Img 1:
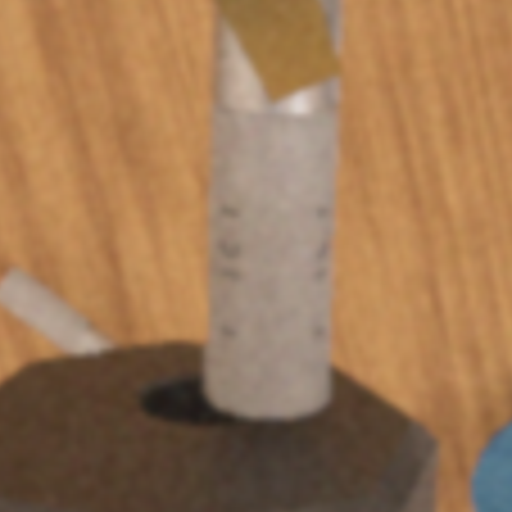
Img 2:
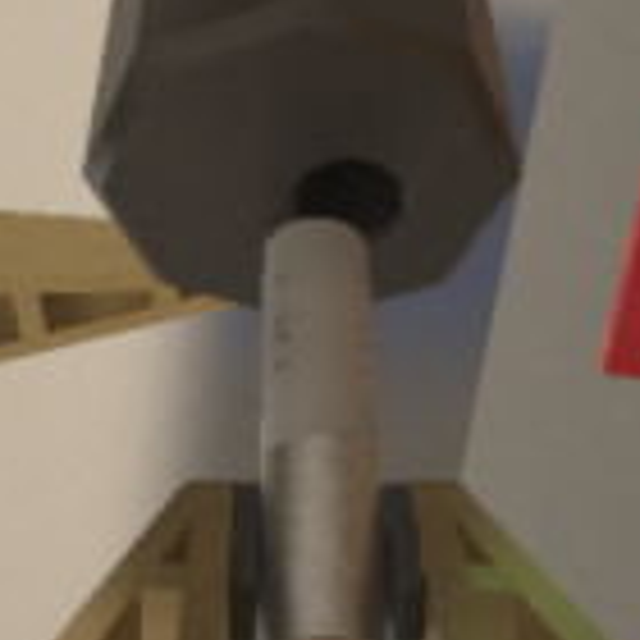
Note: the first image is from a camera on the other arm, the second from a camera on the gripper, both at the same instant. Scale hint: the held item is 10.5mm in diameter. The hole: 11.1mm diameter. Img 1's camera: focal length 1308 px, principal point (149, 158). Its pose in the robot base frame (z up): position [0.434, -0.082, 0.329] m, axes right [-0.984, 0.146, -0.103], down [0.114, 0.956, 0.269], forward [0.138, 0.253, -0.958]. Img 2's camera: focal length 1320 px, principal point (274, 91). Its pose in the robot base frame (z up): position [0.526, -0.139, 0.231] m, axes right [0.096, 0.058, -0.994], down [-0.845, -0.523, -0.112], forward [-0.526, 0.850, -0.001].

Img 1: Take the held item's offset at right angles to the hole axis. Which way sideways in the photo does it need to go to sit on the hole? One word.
left
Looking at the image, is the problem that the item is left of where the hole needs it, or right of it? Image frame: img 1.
It's right of it.
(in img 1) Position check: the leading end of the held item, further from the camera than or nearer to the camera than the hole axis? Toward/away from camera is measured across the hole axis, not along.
Nearer
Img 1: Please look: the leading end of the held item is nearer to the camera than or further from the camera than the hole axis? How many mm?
Nearer, 3.0 mm
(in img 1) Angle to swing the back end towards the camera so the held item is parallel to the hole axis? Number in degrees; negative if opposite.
0.0
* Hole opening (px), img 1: (201, 397)
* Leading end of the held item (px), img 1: (267, 397)
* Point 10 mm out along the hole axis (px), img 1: (201, 290)
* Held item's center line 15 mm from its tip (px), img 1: (271, 229)
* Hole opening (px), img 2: (349, 203)
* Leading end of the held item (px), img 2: (315, 251)
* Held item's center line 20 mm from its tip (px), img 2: (319, 414)
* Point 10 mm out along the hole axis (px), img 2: (353, 277)
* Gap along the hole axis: 1.4 mm
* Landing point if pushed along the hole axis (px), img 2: (315, 241)
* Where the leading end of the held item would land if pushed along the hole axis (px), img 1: (267, 412)
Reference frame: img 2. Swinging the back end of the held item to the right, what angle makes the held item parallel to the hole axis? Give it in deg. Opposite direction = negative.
0.1
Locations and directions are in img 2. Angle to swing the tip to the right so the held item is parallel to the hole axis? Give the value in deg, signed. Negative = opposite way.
-0.1
